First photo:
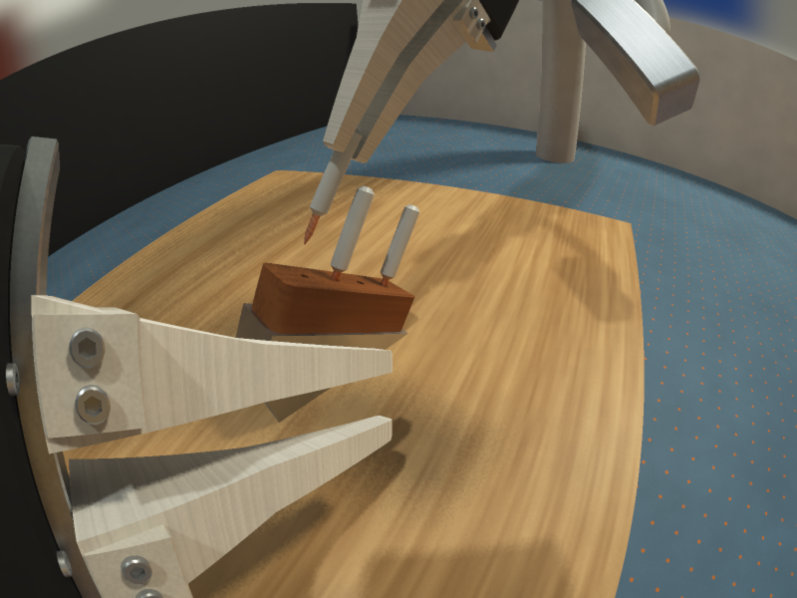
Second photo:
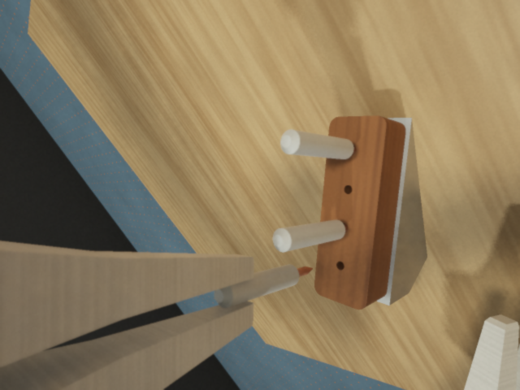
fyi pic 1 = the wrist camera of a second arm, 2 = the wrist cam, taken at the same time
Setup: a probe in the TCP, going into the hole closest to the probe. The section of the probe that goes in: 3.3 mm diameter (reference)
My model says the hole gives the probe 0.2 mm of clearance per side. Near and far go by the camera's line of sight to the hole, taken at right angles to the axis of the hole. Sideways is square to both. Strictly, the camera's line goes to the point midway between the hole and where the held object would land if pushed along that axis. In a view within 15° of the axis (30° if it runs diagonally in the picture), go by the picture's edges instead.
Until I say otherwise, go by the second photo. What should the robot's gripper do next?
Tilt the probe's back end 4 degrees away from the viewer, pivoting on its leading end. Shift the probe 2.4 mm toward the bottom of the picture and 5.6 mm toward the viewer. Then push it straight in.
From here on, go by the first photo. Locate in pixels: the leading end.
(304, 244)
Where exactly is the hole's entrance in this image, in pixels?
(304, 276)
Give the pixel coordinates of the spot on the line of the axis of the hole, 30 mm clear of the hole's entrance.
(327, 206)
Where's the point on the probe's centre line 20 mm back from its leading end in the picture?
(322, 200)
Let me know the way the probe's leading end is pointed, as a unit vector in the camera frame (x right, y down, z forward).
[-0.41, 0.88, 0.23]
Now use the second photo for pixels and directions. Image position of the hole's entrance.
(340, 265)
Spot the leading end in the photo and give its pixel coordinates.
(312, 268)
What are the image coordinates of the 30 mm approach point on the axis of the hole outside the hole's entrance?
(297, 280)
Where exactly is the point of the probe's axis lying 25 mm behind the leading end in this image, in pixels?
(275, 279)
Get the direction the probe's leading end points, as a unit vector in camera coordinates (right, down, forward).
[0.64, 0.01, 0.77]
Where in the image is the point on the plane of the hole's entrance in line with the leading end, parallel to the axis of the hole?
(327, 263)
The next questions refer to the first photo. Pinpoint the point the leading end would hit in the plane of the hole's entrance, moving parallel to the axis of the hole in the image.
(296, 270)
